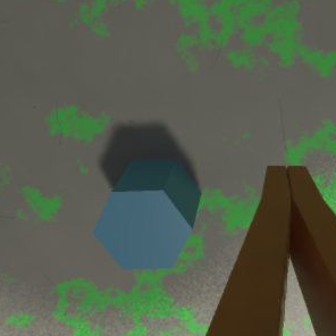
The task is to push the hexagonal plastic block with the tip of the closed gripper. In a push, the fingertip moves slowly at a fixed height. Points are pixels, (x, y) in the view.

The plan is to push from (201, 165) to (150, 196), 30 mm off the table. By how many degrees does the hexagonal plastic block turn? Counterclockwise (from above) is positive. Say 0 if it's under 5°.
20

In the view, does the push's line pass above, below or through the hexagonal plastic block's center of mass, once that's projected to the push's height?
Above it

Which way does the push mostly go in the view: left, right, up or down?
left
